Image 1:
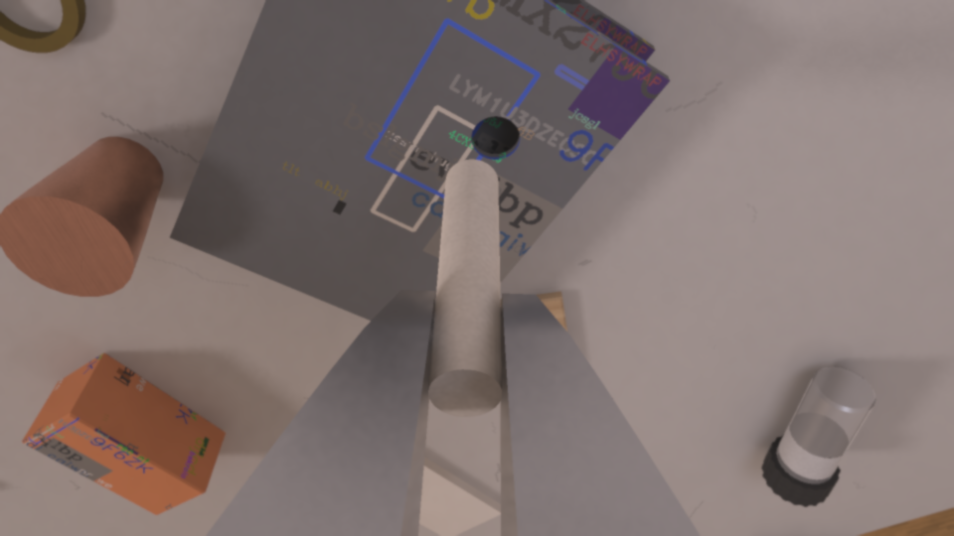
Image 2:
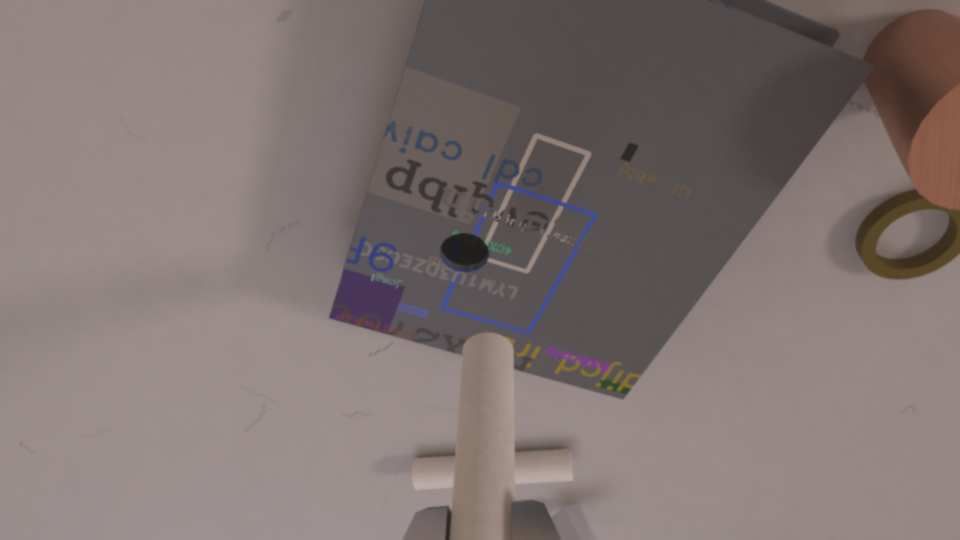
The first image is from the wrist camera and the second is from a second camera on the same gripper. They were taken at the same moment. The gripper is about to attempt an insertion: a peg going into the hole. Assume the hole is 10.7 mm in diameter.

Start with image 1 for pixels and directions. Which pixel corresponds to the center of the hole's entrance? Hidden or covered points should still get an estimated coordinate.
(495, 138)

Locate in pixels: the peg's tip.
(471, 181)

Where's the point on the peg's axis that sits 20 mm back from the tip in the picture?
(469, 250)

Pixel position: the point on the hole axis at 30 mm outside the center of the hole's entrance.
(498, 220)

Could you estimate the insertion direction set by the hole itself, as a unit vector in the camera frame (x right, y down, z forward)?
[0.00, -0.64, 0.77]

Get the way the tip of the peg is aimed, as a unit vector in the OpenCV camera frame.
[0.01, -0.65, 0.76]

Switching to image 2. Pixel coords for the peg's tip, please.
(488, 350)

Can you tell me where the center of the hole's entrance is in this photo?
(464, 253)

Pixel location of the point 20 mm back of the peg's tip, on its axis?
(485, 436)

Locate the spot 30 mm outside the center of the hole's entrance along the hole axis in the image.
(455, 354)

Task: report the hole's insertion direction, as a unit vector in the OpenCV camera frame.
[0.04, -0.63, 0.78]

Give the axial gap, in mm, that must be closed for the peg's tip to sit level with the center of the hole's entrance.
25 mm

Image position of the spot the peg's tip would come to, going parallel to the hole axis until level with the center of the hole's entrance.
(491, 268)

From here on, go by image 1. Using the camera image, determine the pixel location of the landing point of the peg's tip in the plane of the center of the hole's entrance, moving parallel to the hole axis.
(473, 117)

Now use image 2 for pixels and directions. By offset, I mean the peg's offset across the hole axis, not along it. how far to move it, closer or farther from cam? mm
closer, 4 mm

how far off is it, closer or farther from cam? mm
farther, 4 mm

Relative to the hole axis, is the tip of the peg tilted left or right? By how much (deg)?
0°
